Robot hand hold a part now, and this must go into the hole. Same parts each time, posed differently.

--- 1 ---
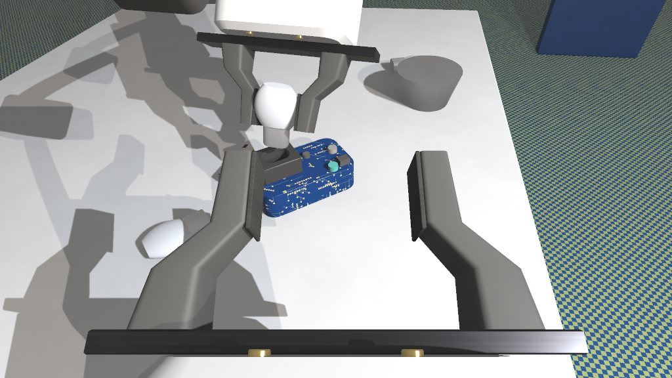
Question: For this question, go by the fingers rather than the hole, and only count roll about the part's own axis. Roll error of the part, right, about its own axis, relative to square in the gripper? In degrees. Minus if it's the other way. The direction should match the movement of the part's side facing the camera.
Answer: 11
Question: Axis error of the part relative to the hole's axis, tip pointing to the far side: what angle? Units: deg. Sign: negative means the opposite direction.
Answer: -2
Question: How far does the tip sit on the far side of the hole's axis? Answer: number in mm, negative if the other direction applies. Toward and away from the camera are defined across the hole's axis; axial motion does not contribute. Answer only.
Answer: -1.2
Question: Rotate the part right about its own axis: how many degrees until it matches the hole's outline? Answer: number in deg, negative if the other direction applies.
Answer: 34
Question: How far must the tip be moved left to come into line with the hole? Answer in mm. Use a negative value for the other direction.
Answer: 1.9
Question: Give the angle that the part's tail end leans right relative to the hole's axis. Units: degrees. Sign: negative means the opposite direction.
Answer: 9
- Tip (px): (276, 143)
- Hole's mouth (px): (275, 155)

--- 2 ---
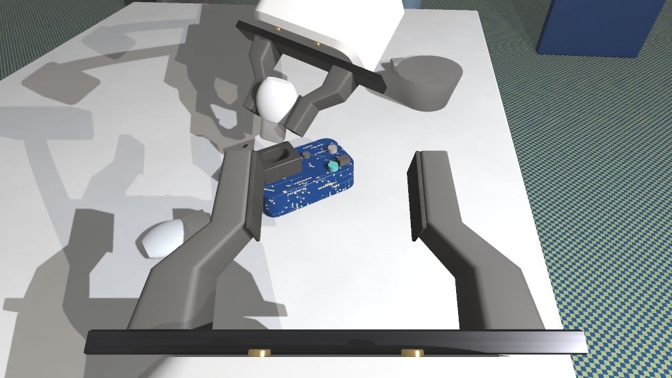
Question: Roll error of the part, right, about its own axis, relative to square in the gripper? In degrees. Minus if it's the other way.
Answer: 18
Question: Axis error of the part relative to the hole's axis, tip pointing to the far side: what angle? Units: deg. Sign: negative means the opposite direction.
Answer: -6
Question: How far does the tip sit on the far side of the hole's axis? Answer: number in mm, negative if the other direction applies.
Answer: 9.9
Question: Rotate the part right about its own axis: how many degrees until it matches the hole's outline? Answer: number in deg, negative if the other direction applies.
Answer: 44
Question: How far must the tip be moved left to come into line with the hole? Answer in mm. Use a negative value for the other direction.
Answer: -0.3
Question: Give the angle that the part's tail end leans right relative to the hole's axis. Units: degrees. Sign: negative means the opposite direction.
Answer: 15
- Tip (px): (272, 138)
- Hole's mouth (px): (275, 155)

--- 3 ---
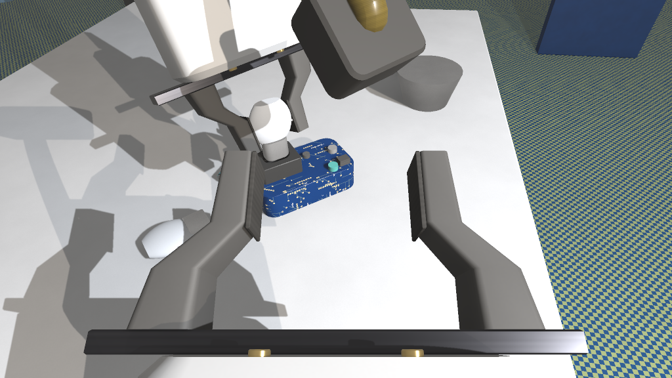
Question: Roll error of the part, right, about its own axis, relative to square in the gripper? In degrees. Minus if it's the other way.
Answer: -10
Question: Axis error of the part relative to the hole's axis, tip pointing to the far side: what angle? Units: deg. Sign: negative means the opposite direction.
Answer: 0
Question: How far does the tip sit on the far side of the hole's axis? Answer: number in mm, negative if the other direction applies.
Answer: 0.2
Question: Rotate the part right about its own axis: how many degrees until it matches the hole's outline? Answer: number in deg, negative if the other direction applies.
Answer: 0
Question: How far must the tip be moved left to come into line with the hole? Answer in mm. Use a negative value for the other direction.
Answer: 0.6
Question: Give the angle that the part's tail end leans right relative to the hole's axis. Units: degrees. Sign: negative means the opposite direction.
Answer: 0
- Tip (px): (276, 154)
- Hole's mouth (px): (275, 155)

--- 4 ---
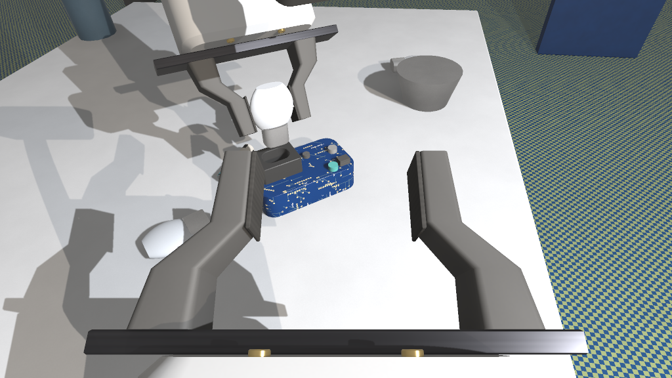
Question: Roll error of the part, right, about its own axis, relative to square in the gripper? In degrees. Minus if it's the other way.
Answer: 0
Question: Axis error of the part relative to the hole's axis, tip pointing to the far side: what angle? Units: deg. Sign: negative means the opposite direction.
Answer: 0
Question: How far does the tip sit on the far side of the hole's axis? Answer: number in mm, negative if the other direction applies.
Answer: 1.9
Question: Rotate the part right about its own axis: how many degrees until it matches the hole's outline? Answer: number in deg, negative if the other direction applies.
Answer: 0
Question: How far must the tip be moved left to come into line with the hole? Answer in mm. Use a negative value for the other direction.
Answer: 2.2
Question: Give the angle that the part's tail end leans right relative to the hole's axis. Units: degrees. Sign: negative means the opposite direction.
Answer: 2
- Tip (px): (276, 141)
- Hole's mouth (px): (275, 155)

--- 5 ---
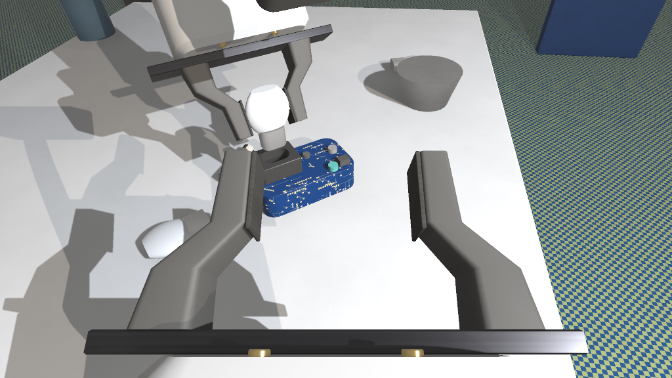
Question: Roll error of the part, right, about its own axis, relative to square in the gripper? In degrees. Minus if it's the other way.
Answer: 0
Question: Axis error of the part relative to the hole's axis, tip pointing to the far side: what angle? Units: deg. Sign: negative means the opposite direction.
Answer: 0
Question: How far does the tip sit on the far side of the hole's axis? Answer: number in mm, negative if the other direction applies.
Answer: 0.0
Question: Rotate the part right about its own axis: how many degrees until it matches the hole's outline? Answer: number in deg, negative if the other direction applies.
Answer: 0
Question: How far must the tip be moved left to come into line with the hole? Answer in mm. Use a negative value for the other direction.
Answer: 0.0
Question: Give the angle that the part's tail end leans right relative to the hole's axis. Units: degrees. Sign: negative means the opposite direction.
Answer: 0
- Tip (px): (273, 144)
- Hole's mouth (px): (275, 155)

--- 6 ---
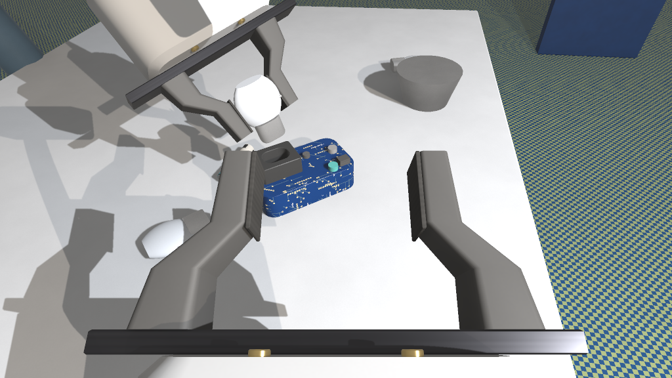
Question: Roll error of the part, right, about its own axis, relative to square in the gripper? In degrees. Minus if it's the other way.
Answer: -12
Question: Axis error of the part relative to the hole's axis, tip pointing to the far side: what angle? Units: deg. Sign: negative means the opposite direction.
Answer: 3
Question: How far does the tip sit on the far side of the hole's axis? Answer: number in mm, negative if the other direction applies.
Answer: -2.3
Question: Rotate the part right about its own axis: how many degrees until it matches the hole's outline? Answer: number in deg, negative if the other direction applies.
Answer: -1
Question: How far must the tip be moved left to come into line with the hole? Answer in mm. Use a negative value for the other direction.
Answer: 0.6
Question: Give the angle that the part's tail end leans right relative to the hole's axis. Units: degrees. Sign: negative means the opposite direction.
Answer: -12
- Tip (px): (273, 135)
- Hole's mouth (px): (275, 155)

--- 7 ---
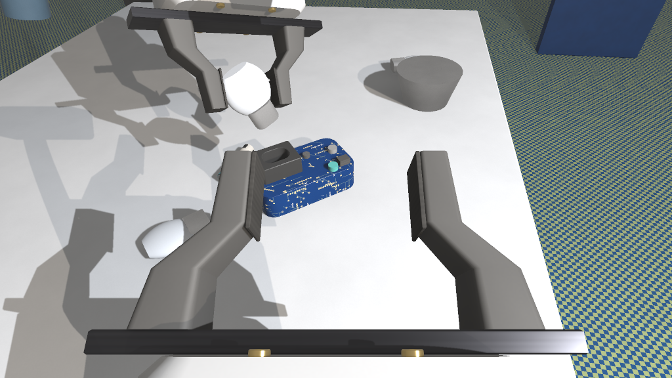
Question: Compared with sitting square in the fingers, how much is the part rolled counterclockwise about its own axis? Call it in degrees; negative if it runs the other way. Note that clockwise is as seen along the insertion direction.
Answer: -1
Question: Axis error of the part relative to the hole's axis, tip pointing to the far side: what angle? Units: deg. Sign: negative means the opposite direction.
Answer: 7
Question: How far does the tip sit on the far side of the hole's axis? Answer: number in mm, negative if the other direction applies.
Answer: 5.5
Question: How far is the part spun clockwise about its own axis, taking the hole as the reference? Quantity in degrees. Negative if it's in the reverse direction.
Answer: -5
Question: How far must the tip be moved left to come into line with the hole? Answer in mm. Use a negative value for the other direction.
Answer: -1.6
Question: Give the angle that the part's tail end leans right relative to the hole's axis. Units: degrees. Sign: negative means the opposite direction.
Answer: -19
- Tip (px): (267, 120)
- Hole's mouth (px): (275, 155)

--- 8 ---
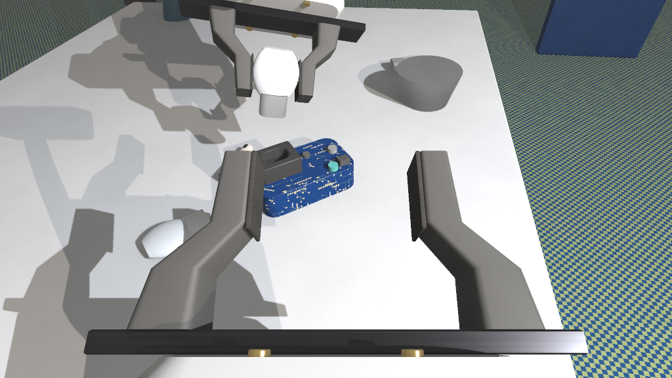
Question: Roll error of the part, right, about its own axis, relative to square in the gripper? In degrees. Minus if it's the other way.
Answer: 0
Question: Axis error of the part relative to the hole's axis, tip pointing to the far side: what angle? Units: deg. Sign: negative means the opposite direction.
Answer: -12
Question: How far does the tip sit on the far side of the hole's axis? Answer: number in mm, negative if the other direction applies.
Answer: 5.0
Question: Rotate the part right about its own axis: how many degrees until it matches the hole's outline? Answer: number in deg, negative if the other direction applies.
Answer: 16
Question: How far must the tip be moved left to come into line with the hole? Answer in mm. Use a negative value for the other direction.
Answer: 2.5
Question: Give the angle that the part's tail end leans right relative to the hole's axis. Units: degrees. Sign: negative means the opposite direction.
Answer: 14
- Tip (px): (272, 114)
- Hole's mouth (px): (275, 155)
